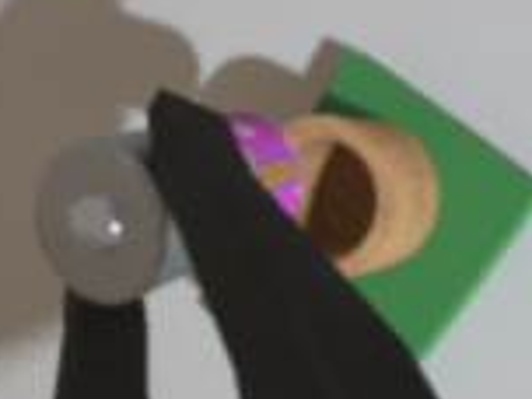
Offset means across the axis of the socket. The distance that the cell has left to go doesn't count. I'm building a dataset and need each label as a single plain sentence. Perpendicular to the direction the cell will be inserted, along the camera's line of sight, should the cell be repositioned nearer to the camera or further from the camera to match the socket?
It should be repositioned nearer to the camera.
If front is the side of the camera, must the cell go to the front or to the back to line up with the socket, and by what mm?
To the front, 8 mm.
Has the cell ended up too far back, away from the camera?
Yes
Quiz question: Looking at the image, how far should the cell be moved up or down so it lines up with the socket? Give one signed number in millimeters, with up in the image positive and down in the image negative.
-7 mm
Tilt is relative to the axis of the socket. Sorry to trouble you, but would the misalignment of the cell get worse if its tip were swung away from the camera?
Yes
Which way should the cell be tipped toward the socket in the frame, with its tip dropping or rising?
dropping
